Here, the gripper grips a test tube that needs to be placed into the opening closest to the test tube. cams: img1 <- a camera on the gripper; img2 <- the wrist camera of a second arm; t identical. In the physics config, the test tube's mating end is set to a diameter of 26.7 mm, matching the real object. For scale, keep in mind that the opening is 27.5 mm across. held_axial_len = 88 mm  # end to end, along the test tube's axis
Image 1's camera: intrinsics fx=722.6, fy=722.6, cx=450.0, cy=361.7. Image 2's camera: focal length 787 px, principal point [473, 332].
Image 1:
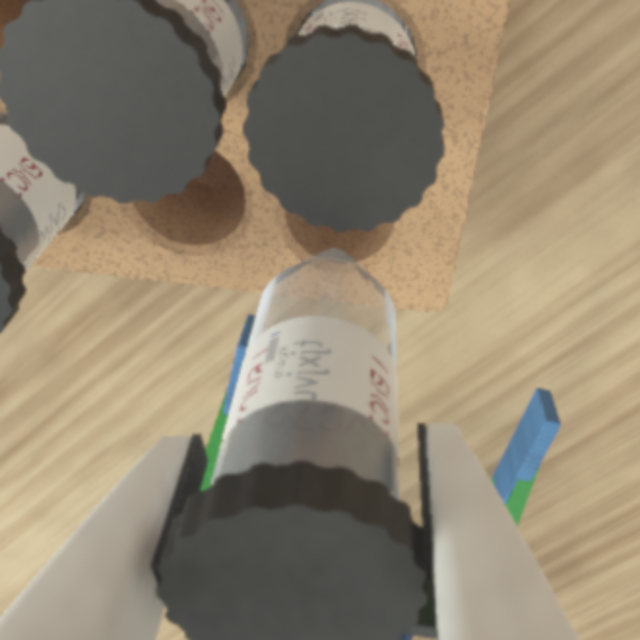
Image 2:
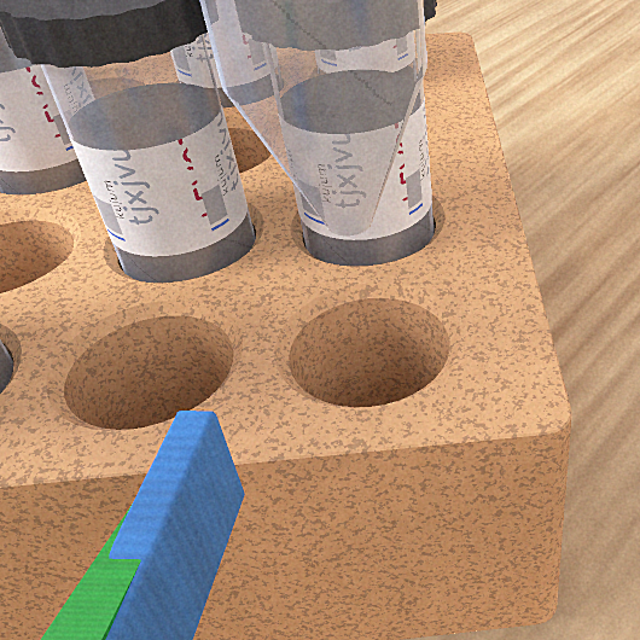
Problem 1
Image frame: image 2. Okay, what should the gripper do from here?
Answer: It's lined up and straight, so push it straight in.
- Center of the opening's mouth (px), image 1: [340, 218]
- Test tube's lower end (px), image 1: [334, 261]
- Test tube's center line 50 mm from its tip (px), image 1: [317, 404]
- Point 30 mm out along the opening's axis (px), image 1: [333, 277]
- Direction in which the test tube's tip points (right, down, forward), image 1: [-0.07, -0.59, 0.81]
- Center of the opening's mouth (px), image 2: [368, 339]
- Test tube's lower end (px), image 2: [349, 223]
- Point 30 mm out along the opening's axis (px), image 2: [343, 185]
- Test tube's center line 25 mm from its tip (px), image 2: [323, 60]
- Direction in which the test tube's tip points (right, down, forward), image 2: [0.03, 0.75, 0.66]
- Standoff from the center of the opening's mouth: 23 mm
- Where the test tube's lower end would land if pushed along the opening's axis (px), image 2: [368, 338]
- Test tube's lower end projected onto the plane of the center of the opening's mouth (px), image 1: [340, 217]
